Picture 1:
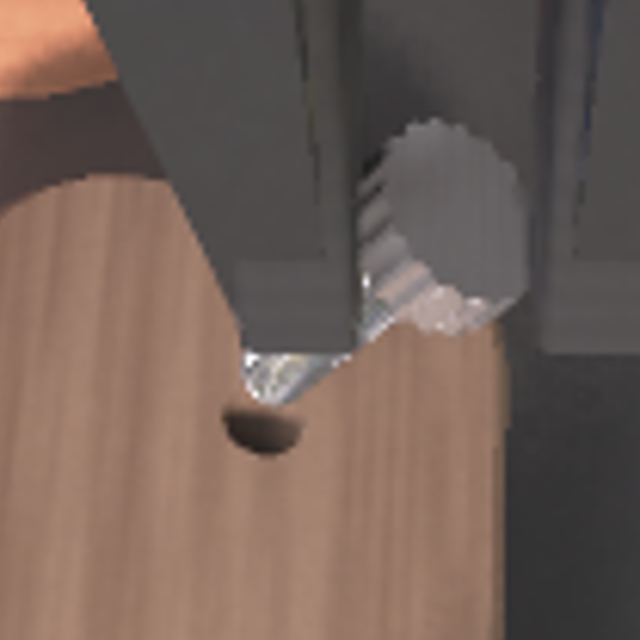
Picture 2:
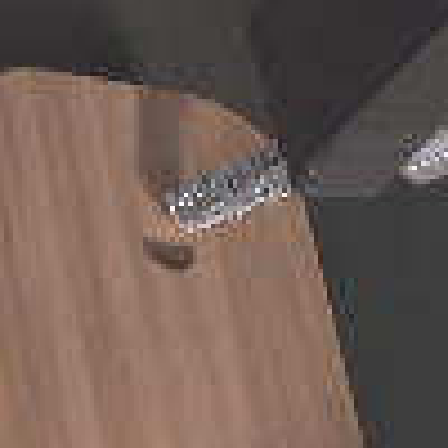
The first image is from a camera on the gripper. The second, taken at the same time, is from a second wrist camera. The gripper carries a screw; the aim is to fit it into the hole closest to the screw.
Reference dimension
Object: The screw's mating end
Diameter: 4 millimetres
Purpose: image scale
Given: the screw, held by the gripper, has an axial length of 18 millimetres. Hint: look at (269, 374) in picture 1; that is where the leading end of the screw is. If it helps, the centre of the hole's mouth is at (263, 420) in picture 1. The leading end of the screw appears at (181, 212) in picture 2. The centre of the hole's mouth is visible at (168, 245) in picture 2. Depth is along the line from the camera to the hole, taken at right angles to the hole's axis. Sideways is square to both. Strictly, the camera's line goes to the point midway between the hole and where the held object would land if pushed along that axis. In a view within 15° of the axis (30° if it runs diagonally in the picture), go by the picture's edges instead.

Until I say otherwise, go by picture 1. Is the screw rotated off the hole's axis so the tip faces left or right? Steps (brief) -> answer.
Tip at (269, 374)
10 mm back along its center line: (369, 291)
If it were straight, that would be at (291, 262)
The difference has a component of 82.0 px right
At about 19.91 px/mm, that's 82.0 / 19.91 = 4.1 mm
Its rear end leans asin(4.1 / 10) = 24° that way, so its tip points left
Answer: left

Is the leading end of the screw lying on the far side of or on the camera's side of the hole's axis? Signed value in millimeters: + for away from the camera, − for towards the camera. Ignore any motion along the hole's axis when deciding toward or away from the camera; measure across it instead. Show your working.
Picture 1: tip at (269, 374), hole at (263, 420)
Picture 2: tip at (181, 212), hole at (168, 245)
Let g be the gap along the axis, d the offset away from picture 1's camera, and s the offset to the right in picture 1
s ≈ -0.2 mm
In picture 1 it looks 2.5 mm out along the axis: 0.54 g + 0.84 d = 2.5
In picture 2 it looks 2.2 mm out along the axis: 0.75 g + 0.49 d + 0.44 s = 2.2
Solving: g = 1.9 mm, d = 1.8 mm
Answer: 1.8

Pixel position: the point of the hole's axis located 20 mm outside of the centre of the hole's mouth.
(311, 185)

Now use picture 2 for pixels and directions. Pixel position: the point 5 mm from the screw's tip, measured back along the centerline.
(248, 182)

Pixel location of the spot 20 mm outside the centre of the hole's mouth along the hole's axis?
(369, 75)

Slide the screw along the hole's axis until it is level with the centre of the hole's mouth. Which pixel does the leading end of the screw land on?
(164, 226)

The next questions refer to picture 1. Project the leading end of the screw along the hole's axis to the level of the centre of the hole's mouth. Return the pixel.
(265, 395)

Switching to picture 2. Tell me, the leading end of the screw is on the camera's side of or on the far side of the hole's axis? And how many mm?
1.1 mm to the far side

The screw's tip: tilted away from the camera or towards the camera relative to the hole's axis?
towards

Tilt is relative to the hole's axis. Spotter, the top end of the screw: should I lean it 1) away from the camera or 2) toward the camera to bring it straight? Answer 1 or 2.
2
